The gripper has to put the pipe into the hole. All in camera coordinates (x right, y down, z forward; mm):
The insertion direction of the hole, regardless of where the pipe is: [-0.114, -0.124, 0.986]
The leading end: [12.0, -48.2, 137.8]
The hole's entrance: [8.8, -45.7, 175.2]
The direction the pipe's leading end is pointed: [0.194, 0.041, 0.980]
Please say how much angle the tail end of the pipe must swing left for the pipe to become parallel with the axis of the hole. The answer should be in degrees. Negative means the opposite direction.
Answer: -18
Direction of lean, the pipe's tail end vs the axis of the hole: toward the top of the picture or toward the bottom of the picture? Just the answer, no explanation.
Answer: up
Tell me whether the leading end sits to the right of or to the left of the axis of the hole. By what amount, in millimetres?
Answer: left, 1.1 mm
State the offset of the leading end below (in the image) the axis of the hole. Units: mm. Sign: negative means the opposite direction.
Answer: -7.2
